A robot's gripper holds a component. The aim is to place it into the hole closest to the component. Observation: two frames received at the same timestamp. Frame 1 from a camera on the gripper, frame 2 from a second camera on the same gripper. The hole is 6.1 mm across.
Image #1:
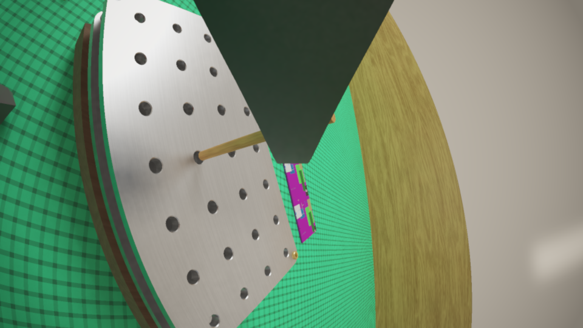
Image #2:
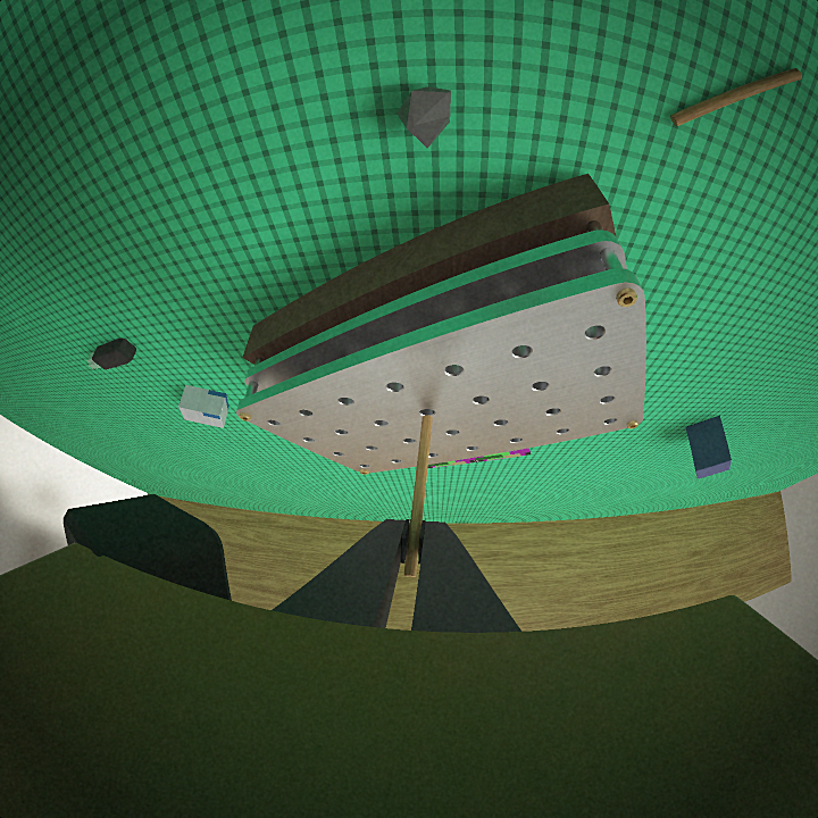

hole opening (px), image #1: [199, 157]
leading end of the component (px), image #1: [202, 155]
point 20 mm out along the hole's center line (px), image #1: [230, 145]
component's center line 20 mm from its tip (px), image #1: [231, 146]
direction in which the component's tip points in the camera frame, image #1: [-0.84, 0.16, 0.51]
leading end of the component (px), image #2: [427, 417]
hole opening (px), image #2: [427, 412]
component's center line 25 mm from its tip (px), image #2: [421, 476]
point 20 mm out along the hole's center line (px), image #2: [426, 459]
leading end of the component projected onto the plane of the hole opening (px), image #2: [427, 412]
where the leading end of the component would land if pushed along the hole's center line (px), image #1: [199, 157]
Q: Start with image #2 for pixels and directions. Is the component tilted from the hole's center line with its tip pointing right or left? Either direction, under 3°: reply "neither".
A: right
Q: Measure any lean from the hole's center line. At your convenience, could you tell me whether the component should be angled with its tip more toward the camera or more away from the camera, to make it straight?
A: Toward
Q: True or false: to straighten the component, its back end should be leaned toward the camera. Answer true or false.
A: false
